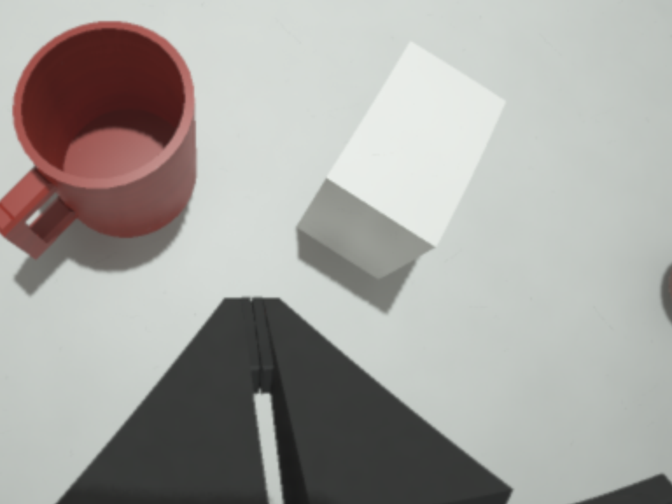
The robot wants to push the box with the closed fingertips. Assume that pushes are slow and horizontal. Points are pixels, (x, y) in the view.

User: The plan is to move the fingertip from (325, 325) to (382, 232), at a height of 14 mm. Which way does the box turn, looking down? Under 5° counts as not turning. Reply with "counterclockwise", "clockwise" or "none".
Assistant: counterclockwise

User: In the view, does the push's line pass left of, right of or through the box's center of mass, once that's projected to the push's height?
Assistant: Right of it

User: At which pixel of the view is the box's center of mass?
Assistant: (395, 169)

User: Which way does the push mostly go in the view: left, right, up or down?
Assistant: up
